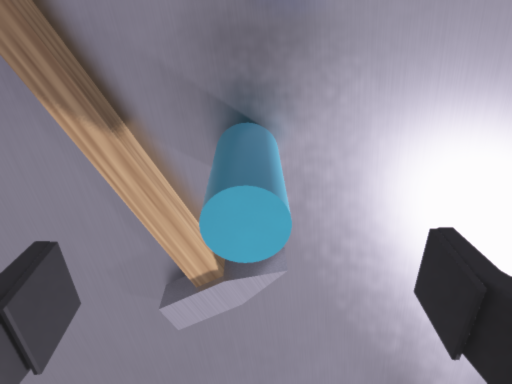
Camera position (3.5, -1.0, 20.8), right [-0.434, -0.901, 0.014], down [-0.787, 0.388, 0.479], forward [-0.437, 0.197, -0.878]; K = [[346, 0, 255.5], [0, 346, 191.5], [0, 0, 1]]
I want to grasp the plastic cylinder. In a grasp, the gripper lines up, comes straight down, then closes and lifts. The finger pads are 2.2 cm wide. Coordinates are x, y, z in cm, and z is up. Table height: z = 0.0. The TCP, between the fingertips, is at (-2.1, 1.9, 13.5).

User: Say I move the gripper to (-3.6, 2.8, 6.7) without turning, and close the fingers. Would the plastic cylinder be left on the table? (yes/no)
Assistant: no
